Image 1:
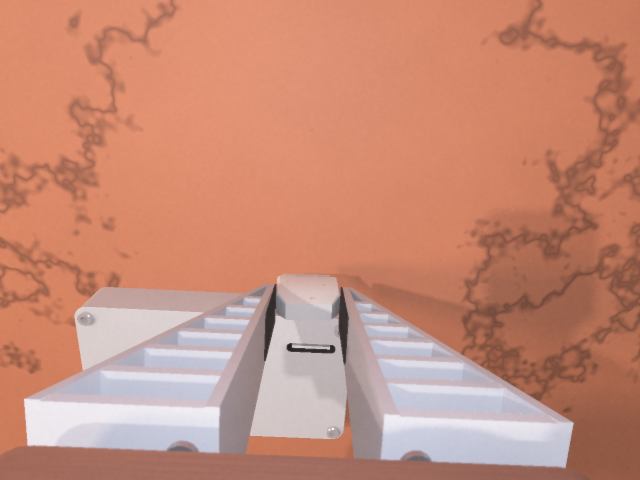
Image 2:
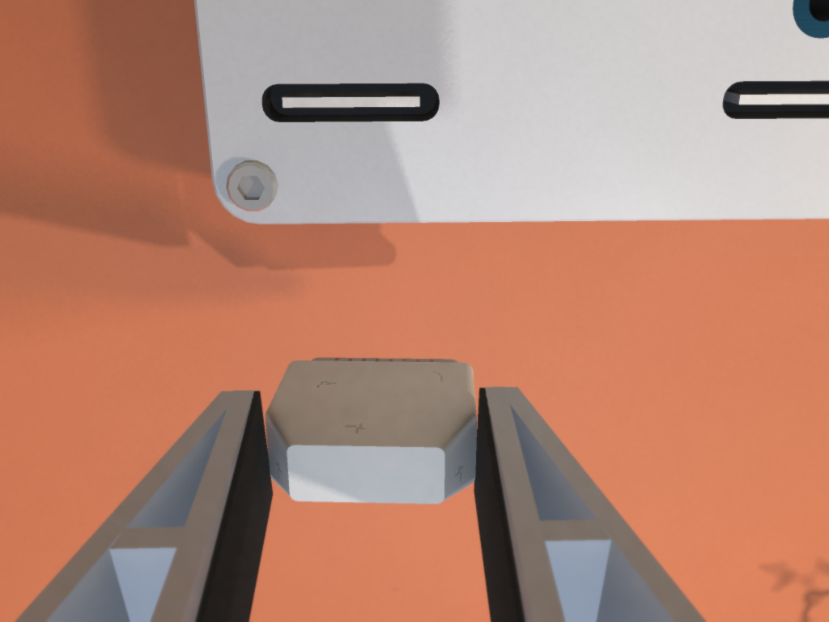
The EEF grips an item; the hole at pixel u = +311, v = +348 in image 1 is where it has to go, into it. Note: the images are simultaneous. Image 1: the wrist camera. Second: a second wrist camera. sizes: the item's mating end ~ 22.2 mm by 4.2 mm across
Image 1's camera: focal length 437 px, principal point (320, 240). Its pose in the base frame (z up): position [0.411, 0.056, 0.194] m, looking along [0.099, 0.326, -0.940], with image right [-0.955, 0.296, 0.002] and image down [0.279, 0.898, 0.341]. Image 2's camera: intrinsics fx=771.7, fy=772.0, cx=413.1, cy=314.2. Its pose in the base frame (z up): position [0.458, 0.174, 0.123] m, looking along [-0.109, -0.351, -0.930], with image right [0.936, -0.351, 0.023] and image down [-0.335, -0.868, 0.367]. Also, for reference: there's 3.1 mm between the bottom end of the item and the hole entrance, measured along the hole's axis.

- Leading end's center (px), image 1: (306, 278)
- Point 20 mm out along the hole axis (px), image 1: (310, 375)
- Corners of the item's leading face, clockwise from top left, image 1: (280, 273), (332, 274), (331, 283), (280, 282)
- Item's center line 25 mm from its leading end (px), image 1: (308, 308)
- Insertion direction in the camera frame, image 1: [0.00, -0.34, 0.94]
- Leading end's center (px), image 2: (384, 370)
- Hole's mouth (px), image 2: (350, 102)
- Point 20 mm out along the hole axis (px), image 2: (340, 124)
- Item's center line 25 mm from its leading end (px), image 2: (368, 462)
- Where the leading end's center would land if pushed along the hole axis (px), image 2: (385, 361)
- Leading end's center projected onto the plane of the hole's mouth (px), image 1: (306, 275)
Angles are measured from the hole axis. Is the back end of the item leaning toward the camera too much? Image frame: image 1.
No
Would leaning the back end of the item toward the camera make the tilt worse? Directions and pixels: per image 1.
No
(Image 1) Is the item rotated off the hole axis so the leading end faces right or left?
Left
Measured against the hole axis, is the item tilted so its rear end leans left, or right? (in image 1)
Right
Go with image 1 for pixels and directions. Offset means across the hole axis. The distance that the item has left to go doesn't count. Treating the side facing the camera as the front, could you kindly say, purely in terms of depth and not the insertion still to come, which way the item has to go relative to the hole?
Toward the back
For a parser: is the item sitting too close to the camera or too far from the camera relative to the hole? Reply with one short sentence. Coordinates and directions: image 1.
It is too close to the camera.
